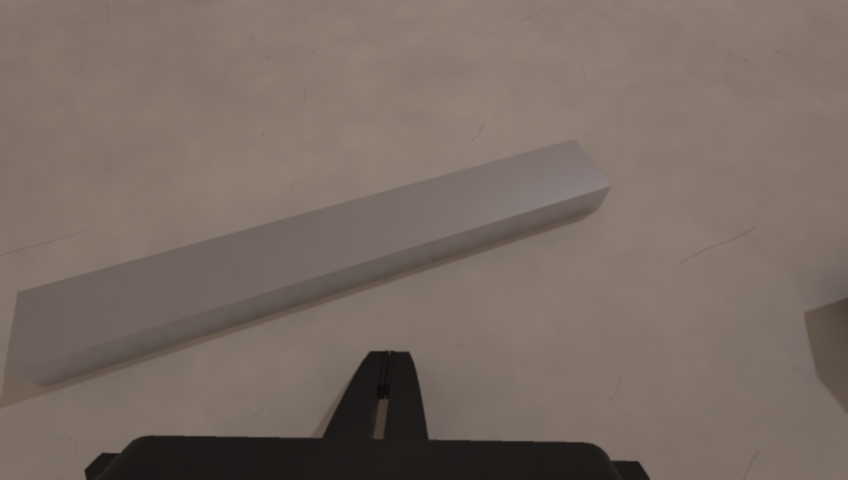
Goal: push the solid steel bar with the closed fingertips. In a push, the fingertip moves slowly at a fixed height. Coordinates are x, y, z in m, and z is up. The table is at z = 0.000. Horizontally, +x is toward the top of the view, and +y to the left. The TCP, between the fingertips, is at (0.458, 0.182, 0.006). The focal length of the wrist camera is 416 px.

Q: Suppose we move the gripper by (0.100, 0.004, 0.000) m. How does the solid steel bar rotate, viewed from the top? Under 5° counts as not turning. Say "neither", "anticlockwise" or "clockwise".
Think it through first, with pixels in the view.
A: The push goes from (389, 357) to (391, 153).
In the view, it goes mostly up.
The center of mass is at (347, 245). Projected to the push's height, it's at (348, 249).
The push's line passes right of the center of mass.
Pushing up, right of the center of mass, turns it counterclockwise.
Answer: anticlockwise
